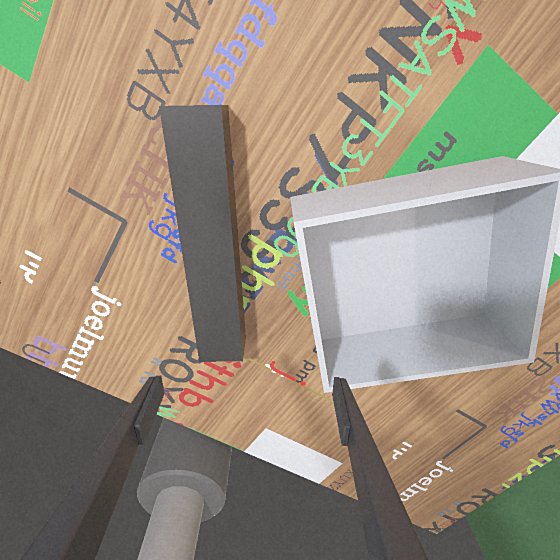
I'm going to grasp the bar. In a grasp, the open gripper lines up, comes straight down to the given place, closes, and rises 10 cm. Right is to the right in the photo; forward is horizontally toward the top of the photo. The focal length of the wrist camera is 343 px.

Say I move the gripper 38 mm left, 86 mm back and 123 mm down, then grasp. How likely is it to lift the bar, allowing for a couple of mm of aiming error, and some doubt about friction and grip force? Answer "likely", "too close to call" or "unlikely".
unlikely
